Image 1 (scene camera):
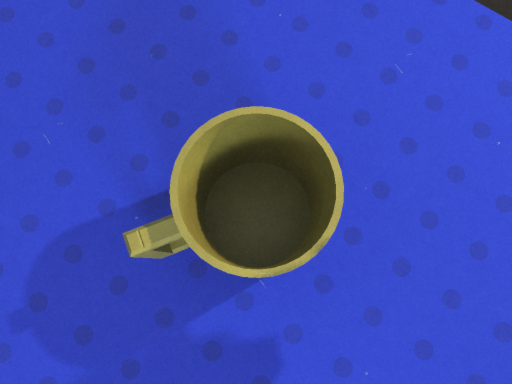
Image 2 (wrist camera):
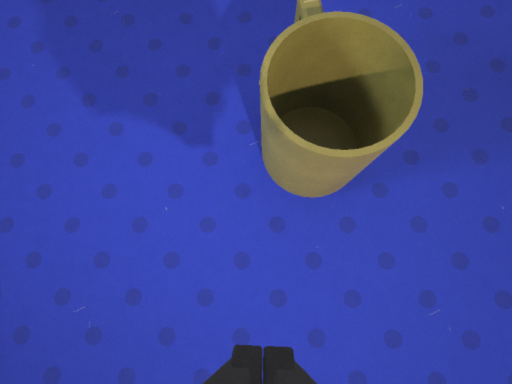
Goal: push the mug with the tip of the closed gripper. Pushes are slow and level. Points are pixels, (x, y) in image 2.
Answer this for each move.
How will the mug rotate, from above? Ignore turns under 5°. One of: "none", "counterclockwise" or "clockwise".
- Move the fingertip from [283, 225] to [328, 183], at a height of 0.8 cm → counterclockwise
